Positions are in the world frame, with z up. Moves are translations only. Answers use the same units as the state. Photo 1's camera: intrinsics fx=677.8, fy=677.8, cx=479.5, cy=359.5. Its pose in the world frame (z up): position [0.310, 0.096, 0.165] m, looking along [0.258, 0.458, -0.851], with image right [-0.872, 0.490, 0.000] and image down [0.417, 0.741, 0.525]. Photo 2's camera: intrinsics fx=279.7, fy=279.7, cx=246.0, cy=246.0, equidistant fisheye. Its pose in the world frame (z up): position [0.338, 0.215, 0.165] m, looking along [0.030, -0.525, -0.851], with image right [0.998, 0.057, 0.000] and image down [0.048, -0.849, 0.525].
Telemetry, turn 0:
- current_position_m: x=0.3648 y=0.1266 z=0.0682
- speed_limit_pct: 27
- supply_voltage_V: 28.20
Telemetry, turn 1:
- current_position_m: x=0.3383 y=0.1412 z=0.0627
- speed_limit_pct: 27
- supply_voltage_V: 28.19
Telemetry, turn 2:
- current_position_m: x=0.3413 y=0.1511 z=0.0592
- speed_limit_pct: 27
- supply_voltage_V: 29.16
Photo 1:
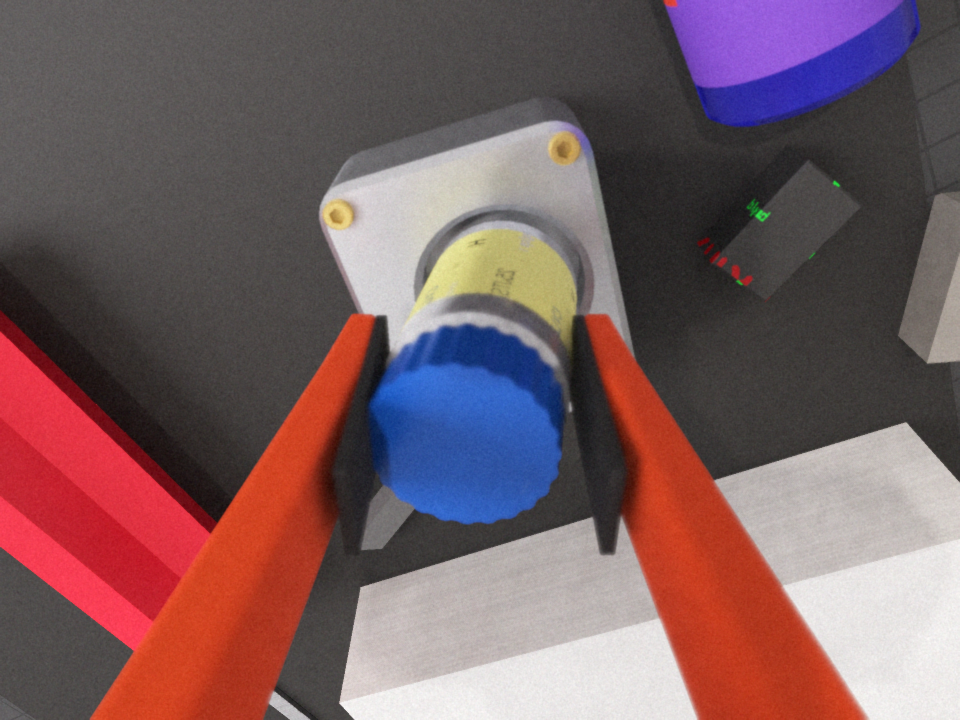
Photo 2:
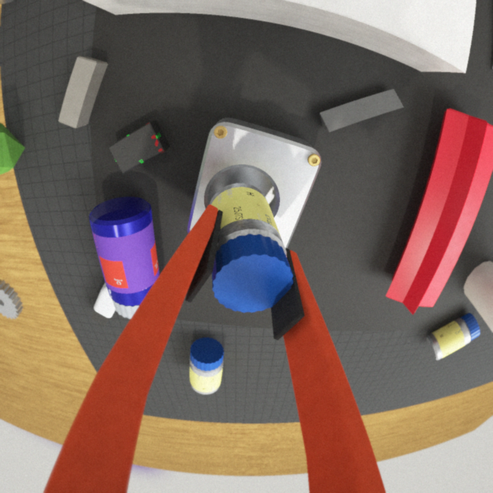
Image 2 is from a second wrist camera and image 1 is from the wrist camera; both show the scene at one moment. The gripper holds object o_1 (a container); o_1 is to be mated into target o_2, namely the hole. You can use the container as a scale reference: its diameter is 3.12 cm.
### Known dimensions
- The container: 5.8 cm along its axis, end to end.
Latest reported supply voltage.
29.16 V
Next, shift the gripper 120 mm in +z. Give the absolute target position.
x=0.3413 y=0.1511 z=0.1792
